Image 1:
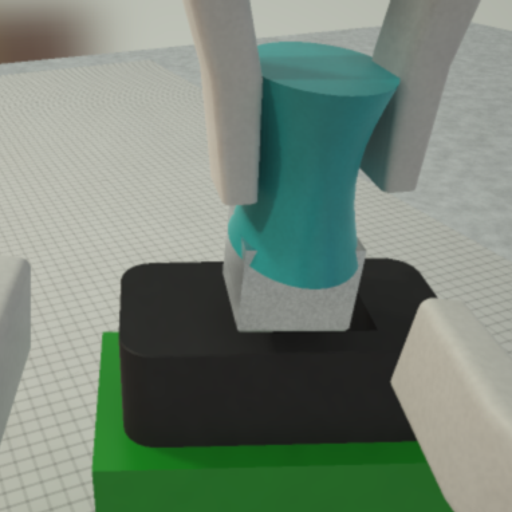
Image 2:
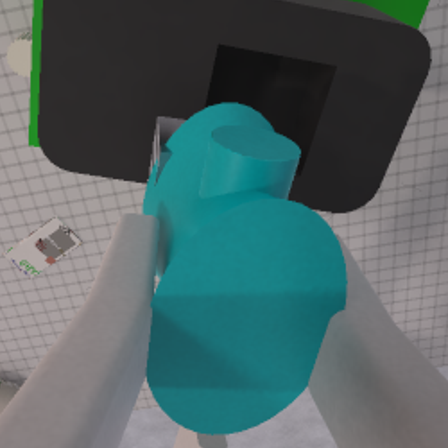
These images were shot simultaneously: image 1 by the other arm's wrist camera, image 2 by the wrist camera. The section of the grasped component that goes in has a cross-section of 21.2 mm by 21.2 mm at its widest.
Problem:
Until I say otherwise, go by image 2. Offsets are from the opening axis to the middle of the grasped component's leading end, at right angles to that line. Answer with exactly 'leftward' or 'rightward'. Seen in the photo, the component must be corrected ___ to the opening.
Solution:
rightward
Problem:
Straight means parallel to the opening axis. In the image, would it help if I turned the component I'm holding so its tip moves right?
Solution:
Yes
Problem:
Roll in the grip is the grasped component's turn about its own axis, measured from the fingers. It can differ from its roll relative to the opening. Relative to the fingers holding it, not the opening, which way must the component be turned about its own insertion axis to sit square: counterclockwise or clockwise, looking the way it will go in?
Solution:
Counterclockwise
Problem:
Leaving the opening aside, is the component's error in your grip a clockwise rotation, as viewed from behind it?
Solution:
Yes
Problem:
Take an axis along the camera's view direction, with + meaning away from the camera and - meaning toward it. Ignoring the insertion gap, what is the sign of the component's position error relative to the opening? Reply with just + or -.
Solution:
+
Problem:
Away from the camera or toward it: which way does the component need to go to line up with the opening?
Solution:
toward
